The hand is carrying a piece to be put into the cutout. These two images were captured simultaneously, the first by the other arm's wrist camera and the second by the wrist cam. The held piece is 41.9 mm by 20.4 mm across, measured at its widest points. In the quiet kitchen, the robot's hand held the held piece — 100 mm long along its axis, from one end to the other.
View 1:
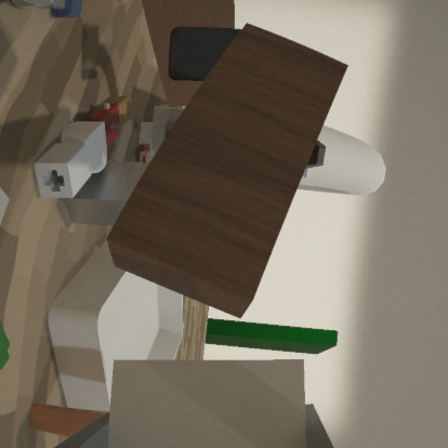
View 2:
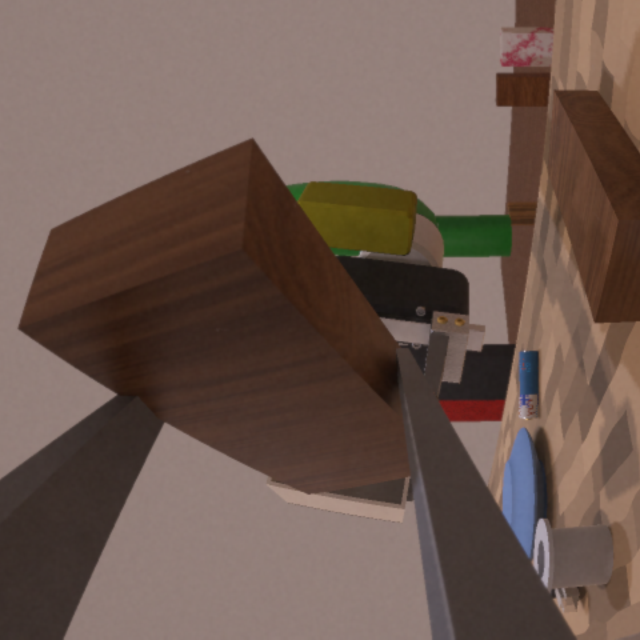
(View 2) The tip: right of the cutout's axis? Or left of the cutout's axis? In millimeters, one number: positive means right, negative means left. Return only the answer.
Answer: +11
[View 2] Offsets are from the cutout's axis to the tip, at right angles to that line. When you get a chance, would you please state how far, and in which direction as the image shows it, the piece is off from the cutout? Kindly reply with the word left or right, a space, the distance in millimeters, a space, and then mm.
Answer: right 11 mm
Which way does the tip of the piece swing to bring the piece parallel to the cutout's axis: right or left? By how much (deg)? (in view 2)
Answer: Left, 19°
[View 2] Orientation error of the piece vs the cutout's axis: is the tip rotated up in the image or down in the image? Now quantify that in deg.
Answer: Down, 3°
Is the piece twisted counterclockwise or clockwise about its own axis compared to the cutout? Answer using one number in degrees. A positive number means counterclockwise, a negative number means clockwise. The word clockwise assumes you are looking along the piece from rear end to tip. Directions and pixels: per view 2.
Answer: +16
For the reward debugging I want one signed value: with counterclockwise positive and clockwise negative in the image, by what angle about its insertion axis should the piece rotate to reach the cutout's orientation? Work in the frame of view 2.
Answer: -16°
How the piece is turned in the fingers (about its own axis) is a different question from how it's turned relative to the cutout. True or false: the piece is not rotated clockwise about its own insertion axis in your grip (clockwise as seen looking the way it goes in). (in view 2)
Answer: True
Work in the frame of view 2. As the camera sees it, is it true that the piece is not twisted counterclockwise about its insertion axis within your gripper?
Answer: No
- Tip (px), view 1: (177,281)
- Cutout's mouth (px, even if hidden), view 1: (213,371)
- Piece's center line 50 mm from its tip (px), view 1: (242,148)
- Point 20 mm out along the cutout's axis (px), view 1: (216,298)
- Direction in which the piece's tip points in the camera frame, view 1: [-0.31, 0.89, -0.33]
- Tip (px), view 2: (373,449)
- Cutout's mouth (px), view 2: (341,463)
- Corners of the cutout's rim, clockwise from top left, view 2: (285,421), (410,442), (401,504), (270,481)
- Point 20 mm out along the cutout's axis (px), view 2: (335,448)
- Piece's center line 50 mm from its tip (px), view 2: (287,382)
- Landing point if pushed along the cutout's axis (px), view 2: (375,467)
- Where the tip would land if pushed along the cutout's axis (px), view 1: (171,370)
